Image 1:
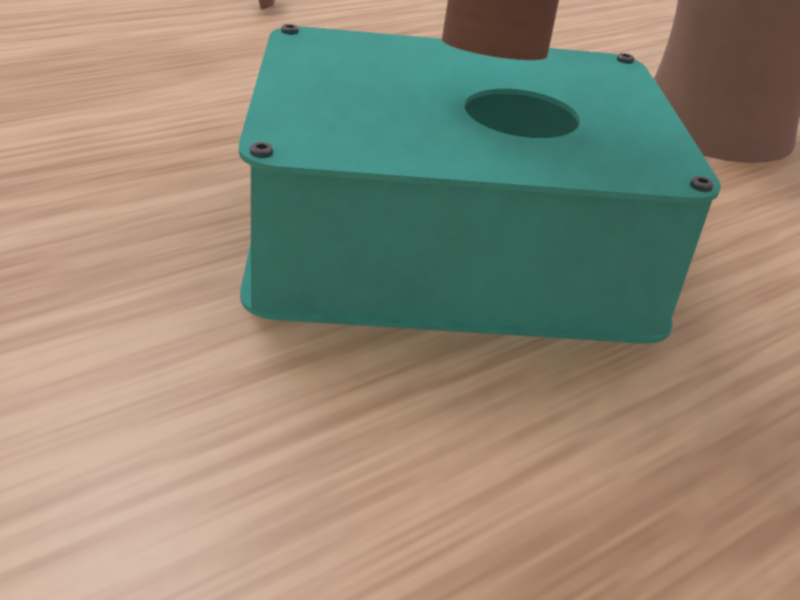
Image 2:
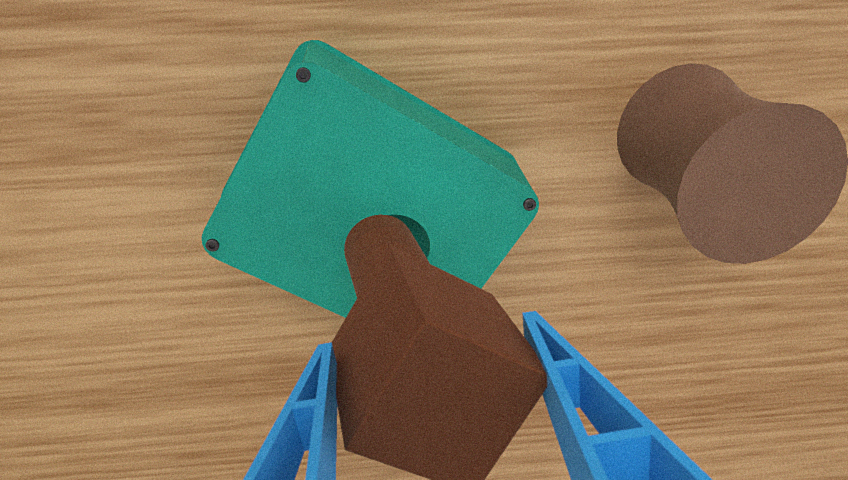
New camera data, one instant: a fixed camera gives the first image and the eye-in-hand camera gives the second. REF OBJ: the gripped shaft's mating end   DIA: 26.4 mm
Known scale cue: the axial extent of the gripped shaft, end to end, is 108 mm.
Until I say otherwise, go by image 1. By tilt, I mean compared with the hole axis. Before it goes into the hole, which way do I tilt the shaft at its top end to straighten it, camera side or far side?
Camera side
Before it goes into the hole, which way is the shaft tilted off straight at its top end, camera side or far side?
Far side
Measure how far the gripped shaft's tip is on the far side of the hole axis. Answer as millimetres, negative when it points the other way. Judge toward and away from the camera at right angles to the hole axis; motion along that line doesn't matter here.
1.9
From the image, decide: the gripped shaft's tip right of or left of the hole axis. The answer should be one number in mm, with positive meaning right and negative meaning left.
-9.6
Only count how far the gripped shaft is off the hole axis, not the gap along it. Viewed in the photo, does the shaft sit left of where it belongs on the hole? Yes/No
Yes
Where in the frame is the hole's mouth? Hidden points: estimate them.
(522, 112)
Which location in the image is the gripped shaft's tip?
(494, 47)
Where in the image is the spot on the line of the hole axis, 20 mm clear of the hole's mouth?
(536, 34)
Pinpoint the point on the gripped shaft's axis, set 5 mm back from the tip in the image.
(498, 26)
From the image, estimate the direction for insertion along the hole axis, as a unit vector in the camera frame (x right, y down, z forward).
[-0.09, 0.81, 0.58]
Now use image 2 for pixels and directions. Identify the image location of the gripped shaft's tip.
(379, 248)
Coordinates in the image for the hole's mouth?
(393, 247)
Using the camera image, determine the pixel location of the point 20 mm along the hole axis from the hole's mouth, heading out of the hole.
(395, 272)
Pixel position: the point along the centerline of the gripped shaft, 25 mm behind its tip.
(390, 273)
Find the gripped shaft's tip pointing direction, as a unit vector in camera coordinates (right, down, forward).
[-0.22, -0.35, 0.91]
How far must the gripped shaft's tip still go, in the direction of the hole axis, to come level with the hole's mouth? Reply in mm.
14.7 mm
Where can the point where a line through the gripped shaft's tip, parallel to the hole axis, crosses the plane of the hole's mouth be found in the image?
(378, 230)
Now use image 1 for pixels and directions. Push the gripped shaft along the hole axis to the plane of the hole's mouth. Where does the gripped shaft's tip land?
(485, 103)
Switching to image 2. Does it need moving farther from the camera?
Yes.
